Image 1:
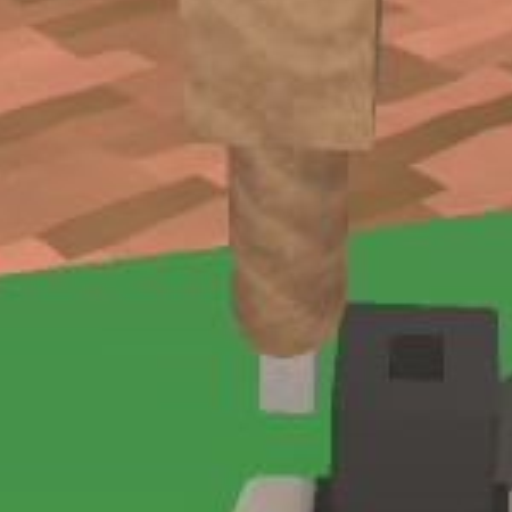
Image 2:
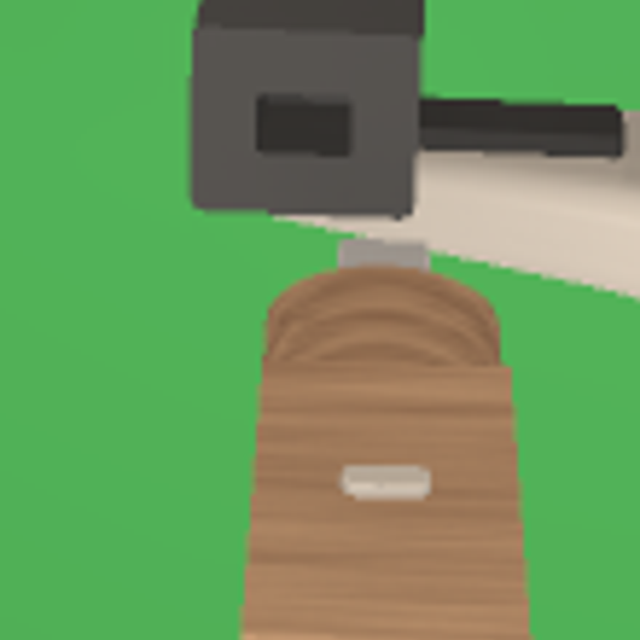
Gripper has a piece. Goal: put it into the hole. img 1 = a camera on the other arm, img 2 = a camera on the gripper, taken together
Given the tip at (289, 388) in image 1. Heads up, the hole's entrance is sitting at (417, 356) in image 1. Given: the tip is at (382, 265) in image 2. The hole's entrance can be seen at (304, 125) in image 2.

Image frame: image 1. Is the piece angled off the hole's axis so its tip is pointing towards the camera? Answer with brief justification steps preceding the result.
If it were straight, the piece would be seen about 53° from end-on
It's seen about 52° from end-on
Its tail end leans 53 - 52 = 1° towards the camera, so its tip points away from the camera
Final answer: No
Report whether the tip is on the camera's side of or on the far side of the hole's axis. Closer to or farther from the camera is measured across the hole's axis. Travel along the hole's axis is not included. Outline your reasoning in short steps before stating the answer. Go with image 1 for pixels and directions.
Image 1: tip at (289, 388), hole at (417, 356)
Image 2: tip at (382, 265), hole at (304, 125)
Let g be the gap along the axis, d the offset away from image 1's camera, and s the offset to the right in image 1
s ≈ -9.9 mm
In image 1 it looks -2.8 mm out along the axis: 0.81 g + 0.58 d + 0.03 s = -2.8
In image 2 it looks 6.4 mm across the axis (right is positive): -0.99 d - 0.13 s = 6.4
Solving: g = 0.6 mm, d = -5.2 mm
Final answer: Camera's side
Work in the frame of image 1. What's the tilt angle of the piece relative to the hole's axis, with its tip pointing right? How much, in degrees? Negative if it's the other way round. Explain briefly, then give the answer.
Tip at (289, 388)
30 mm back along its center line: (287, 33)
If it were straight, that would be at (285, 28)
The difference has a component of 2.7 px right
At about 15.04 px/mm, that's 2.7 / 15.04 = 0.2 mm
Its tail end leans asin(0.2 / 30) = 0° that way
Final answer: 0
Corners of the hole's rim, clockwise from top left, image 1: (391, 333), (444, 335), (443, 381), (389, 378)
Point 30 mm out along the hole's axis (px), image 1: (431, 5)
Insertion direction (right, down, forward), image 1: [-0.02, 0.82, 0.57]
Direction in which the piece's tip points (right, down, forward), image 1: [-0.02, 0.80, 0.60]
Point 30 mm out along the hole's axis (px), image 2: (277, 337)
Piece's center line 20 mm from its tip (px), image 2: (382, 409)
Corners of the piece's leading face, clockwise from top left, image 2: (339, 237), (429, 240), (426, 294), (337, 291)
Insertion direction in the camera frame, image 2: [0.05, -0.51, 0.86]
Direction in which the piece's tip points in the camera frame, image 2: [0.03, -0.51, 0.86]
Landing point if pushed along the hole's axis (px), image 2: (383, 262)
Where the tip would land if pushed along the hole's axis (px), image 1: (289, 393)
